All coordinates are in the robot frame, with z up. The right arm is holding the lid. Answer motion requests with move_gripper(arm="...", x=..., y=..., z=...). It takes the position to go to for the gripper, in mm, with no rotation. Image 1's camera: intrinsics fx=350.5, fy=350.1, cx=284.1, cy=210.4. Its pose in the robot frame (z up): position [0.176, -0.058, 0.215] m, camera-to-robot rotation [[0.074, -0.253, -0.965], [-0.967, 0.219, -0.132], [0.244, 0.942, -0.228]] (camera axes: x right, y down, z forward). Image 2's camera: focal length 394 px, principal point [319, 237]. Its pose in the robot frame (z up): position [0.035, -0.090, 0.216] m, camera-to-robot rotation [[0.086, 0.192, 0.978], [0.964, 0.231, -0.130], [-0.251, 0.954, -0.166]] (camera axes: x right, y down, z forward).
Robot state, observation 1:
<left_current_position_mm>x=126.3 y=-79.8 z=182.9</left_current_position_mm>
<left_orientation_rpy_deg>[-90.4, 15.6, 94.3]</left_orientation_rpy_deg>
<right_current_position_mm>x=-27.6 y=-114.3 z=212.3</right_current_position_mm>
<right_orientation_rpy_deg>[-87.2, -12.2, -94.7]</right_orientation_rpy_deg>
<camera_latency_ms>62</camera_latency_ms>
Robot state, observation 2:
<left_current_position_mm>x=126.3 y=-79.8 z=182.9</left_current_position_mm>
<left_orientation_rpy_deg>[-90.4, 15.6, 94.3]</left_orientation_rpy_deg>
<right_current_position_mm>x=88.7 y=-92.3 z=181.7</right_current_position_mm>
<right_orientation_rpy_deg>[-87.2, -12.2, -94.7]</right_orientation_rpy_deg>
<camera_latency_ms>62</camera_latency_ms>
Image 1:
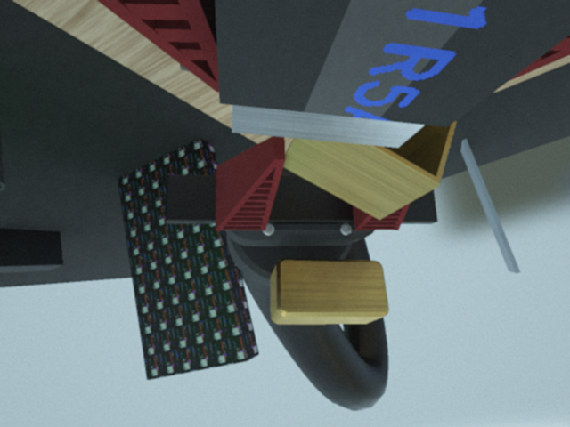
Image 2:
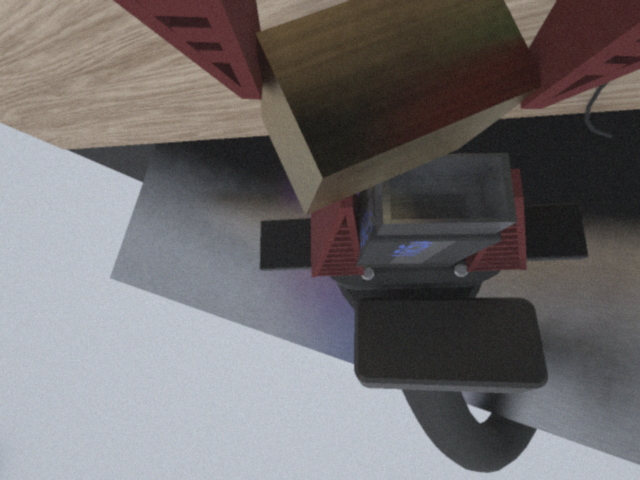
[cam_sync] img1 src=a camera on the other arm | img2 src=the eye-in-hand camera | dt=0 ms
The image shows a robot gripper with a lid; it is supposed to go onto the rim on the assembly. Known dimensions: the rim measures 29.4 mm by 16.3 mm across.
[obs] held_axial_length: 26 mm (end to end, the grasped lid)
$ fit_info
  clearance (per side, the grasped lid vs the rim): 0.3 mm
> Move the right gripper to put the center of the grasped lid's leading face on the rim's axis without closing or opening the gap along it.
move_gripper(arm="right", x=90.2, y=-71.2, z=182.0)
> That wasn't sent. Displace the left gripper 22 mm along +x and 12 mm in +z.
move_gripper(arm="left", x=148.3, y=-79.8, z=194.9)
